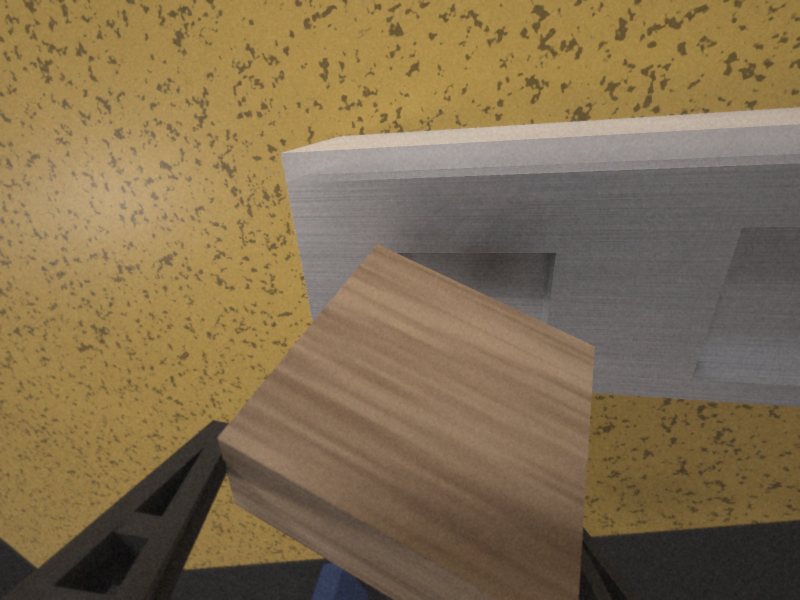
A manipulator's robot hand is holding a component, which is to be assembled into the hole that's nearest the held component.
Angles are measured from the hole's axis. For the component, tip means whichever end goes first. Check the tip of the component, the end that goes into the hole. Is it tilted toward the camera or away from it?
Toward the camera

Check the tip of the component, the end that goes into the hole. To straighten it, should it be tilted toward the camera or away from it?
Away from it

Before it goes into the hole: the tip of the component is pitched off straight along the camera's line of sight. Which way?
Toward the lens

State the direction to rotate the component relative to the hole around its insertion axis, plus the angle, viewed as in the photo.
counterclockwise, 22°

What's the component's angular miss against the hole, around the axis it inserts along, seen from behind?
22 degrees clockwise

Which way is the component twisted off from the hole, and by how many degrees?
Clockwise, 22°

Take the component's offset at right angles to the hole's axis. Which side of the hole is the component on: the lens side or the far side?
the lens side

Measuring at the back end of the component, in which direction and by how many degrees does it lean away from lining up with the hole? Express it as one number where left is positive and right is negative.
+12°

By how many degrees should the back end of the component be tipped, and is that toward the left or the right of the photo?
12°, toward the right.

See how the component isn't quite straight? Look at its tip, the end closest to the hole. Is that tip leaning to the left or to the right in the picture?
Right
